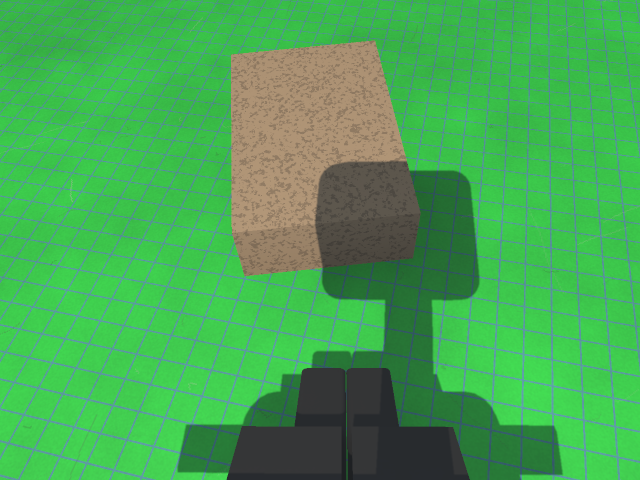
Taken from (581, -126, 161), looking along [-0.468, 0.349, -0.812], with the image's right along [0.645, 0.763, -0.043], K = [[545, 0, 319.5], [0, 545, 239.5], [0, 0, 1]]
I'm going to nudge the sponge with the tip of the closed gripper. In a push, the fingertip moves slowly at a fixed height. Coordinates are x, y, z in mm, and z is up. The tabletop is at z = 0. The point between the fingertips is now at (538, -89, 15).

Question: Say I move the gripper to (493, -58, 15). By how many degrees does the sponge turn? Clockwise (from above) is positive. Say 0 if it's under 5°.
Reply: 0

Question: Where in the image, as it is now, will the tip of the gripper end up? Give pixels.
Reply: (324, 224)

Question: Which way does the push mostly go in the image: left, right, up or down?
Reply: up

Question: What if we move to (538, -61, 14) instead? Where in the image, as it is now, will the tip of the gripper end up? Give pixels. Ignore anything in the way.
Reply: (417, 321)

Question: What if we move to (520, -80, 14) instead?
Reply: (330, 317)

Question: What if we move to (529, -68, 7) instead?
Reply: (379, 323)

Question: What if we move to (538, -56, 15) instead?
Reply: (428, 310)

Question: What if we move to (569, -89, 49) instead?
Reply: (447, 429)
